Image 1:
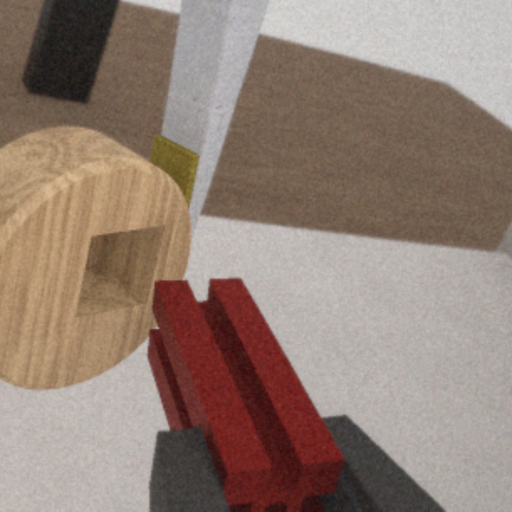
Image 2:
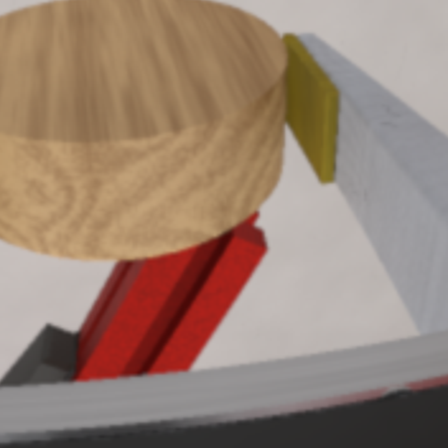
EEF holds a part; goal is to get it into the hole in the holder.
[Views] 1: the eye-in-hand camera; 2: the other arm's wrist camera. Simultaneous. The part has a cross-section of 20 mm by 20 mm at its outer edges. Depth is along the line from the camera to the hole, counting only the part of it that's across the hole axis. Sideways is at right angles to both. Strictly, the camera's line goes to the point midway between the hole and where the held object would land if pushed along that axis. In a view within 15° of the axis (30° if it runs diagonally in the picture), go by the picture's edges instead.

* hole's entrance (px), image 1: (120, 271)
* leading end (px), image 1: (193, 317)
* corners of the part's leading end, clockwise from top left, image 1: (154, 280), (240, 277), (229, 351), (147, 356)
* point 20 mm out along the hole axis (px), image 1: (175, 315)
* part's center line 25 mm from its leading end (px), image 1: (220, 380)
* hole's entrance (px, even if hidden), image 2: (156, 167)
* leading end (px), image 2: (217, 204)
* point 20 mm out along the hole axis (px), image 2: (160, 255)
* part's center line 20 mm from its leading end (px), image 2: (172, 281)
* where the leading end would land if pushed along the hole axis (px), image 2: (217, 141)
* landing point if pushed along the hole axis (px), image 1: (156, 288)

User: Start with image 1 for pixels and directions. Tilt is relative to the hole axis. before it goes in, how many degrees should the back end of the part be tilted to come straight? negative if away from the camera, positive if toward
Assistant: -23.2°

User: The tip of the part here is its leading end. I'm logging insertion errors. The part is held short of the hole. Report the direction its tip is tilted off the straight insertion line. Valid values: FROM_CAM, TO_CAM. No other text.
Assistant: FROM_CAM

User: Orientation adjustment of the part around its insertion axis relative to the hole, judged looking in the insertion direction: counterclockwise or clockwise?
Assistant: clockwise

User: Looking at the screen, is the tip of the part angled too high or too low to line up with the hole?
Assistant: Too high

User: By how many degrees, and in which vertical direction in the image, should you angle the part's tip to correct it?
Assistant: 15.3° down

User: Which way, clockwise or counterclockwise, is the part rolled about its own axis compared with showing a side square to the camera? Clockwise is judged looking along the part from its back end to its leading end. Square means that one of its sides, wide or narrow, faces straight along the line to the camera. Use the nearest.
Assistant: clockwise

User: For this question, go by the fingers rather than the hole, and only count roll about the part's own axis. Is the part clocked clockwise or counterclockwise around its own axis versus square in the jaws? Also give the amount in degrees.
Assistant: 0.0 degrees

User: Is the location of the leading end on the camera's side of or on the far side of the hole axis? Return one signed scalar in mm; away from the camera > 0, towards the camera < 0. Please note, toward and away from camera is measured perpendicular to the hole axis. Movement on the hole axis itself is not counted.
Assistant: 14

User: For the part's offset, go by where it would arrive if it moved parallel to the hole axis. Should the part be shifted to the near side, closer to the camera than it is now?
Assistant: Yes

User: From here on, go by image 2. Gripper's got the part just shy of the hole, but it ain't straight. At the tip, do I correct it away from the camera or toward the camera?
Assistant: Toward
